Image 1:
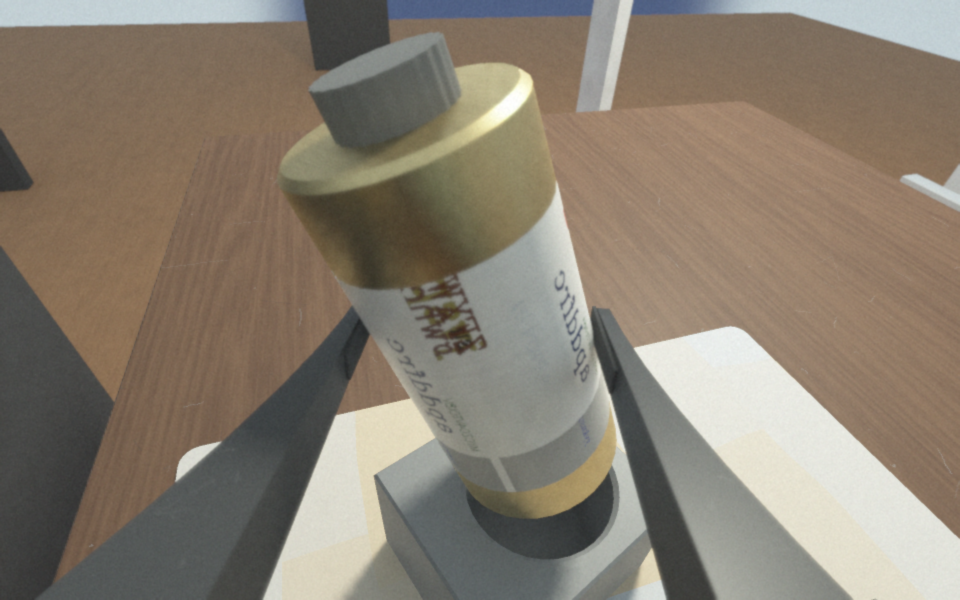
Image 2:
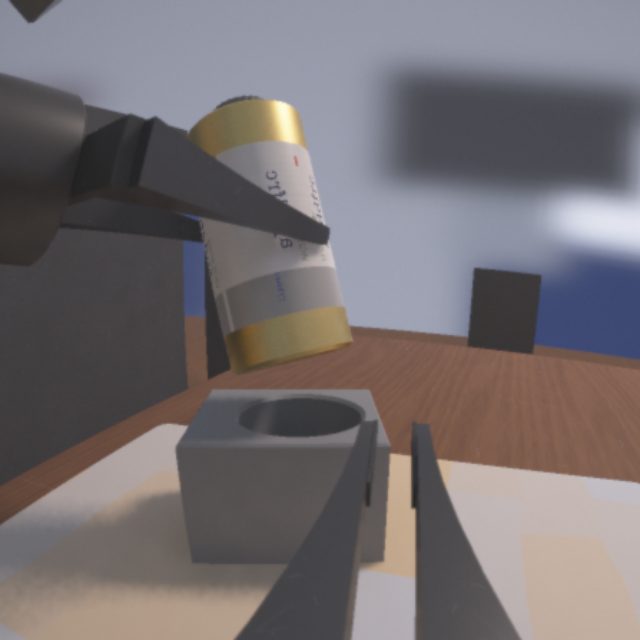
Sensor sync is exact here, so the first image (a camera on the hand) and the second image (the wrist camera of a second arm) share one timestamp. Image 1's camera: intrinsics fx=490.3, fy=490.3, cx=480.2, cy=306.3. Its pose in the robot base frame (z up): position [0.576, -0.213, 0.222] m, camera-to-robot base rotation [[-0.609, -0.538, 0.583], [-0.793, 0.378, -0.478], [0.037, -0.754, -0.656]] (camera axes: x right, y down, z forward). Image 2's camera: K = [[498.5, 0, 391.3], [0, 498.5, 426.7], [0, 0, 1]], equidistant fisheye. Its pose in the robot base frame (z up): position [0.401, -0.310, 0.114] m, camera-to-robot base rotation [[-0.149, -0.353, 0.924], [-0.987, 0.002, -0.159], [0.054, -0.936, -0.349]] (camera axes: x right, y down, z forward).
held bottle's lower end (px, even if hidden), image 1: (535, 443)
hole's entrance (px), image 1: (539, 479)
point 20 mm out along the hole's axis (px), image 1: (545, 453)
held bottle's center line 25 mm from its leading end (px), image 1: (518, 403)
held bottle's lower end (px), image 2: (293, 360)
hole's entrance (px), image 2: (300, 412)
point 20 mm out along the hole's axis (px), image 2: (300, 374)
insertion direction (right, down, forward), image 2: [-0.05, 0.94, 0.35]
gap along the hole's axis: 27 mm
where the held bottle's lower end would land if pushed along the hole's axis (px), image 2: (293, 410)
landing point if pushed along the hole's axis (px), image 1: (528, 478)
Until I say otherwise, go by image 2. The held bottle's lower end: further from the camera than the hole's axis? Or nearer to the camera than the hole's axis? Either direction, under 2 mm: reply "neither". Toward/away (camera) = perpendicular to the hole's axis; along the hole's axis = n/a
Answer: further
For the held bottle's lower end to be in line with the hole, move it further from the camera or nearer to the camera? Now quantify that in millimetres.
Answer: 3 mm nearer
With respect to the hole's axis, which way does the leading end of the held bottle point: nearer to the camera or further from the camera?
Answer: nearer
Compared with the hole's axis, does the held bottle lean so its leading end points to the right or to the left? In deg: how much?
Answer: 14.0° right
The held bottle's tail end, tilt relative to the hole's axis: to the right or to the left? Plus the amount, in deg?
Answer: 14.0° left
